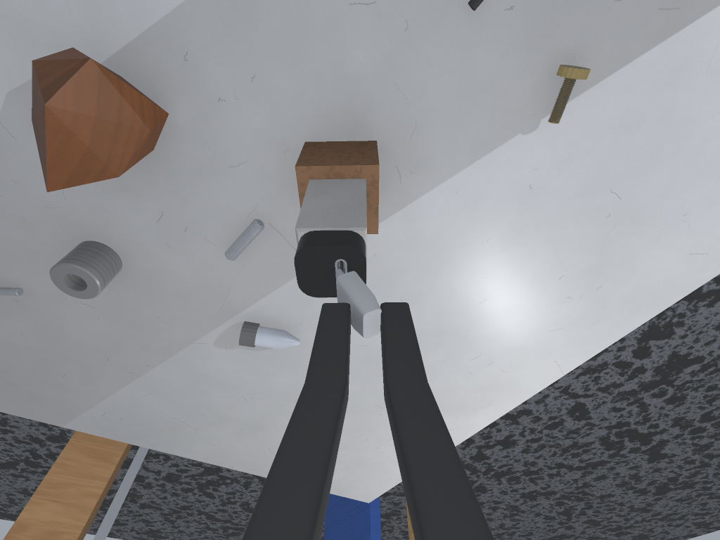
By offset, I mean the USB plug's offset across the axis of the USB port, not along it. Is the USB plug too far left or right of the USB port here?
left
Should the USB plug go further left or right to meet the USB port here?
right
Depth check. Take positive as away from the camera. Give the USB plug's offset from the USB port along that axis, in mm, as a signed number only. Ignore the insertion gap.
+0.9
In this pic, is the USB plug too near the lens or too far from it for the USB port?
Too far
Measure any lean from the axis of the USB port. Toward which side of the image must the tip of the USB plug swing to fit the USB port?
Right
